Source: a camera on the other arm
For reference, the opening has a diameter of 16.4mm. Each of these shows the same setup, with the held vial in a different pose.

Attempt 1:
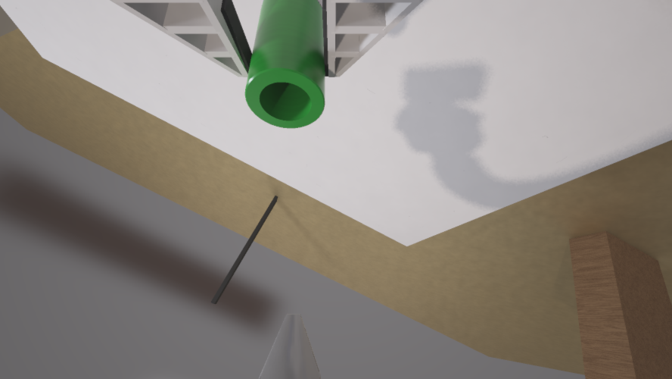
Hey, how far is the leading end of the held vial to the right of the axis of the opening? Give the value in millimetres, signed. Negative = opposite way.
6.5
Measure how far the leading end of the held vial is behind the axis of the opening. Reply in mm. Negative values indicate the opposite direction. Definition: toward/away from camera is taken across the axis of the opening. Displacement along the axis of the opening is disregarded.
14.3
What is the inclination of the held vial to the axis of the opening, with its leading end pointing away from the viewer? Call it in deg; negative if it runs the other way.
-2.2

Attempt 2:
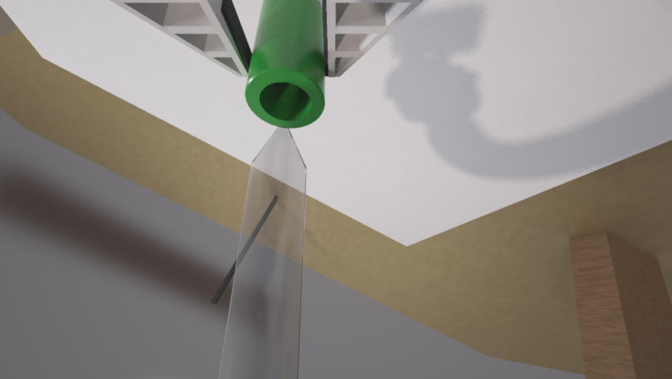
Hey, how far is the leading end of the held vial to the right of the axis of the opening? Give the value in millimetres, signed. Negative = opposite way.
0.0
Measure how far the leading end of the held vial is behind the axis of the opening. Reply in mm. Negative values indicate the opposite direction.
-0.1
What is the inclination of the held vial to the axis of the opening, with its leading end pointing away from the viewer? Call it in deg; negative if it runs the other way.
0.0

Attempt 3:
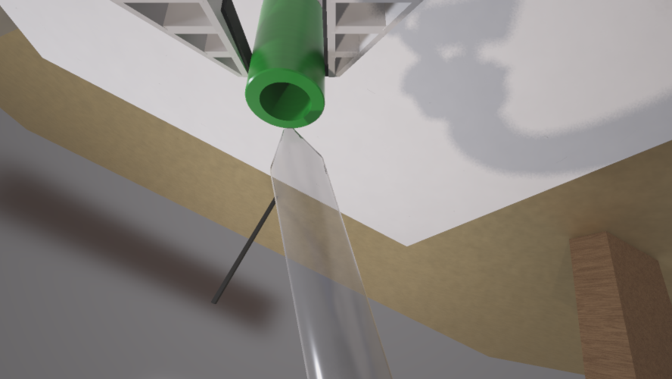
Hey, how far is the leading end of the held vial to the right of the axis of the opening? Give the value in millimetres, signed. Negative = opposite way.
1.7
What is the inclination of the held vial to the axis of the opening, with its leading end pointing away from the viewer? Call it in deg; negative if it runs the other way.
6.4
